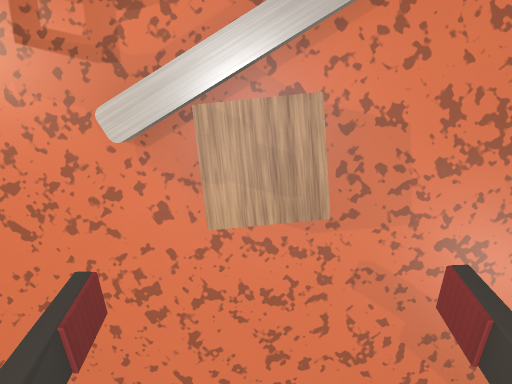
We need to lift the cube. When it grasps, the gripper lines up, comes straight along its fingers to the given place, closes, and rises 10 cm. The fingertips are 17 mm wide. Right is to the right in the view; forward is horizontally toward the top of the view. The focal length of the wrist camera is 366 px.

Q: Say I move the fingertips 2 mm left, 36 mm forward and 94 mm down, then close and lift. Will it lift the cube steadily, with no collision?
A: Yes
